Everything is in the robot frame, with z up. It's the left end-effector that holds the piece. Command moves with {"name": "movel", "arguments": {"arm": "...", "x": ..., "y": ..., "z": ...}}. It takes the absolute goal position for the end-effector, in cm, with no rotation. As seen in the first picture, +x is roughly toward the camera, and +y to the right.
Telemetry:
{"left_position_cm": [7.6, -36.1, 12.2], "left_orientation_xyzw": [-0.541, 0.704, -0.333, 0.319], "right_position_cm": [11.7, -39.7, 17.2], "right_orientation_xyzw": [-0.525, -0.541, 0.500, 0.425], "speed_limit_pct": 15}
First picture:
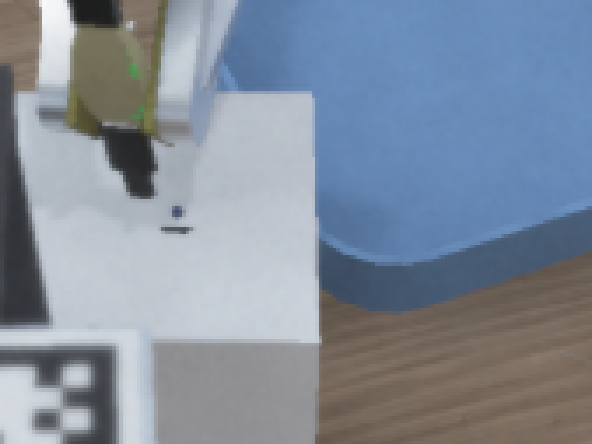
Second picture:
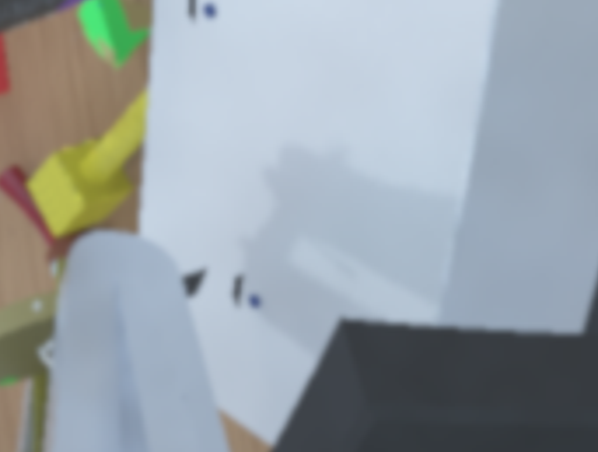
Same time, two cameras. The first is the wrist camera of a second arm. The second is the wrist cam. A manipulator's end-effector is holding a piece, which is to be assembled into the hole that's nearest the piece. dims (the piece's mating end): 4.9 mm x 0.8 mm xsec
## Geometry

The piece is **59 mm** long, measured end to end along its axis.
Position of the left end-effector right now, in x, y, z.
[7.6, -36.1, 12.2]
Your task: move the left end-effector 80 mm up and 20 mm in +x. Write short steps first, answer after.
Now at [7.6, -36.1, 12.2]
Move by [2.0, 0.0, 8.0]
x: 7.6 + 2.0 = 9.6
y: -36.1 + 0.0 = -36.1
z: 12.2 + 8.0 = 20.2
=> {"name": "movel", "arguments": {"arm": "left", "x": 9.6, "y": -36.1, "z": 20.2}}
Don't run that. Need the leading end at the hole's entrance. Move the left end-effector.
{"name": "movel", "arguments": {"arm": "left", "x": 7.6, "y": -35.6, "z": 11.4}}
